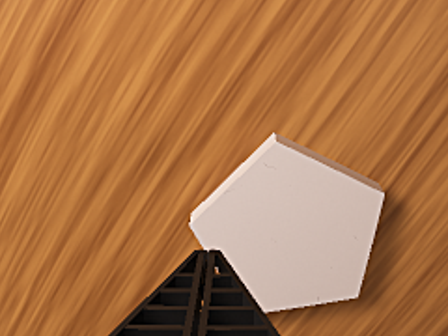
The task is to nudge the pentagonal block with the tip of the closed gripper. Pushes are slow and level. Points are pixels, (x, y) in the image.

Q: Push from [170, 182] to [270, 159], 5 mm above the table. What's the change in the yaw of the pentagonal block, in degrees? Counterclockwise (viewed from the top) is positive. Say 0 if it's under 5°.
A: -18
